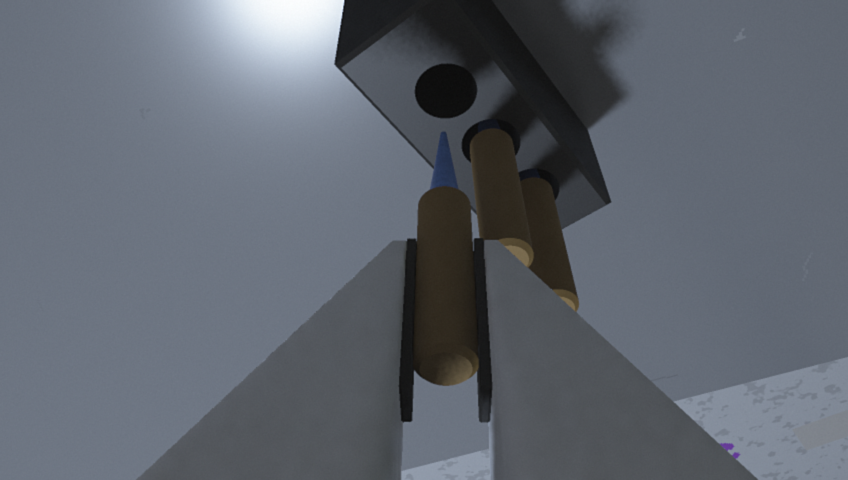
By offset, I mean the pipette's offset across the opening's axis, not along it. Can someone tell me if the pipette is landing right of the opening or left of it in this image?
It's landing left of it.
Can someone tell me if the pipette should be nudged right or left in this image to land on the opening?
It should be nudged right.
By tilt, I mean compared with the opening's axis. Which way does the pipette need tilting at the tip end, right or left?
Left
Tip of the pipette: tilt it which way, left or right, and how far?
1.7° to the left
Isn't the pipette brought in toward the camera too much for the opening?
No
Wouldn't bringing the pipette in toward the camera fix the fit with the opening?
Yes
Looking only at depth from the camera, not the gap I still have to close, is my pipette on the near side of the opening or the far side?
It's on the far side.
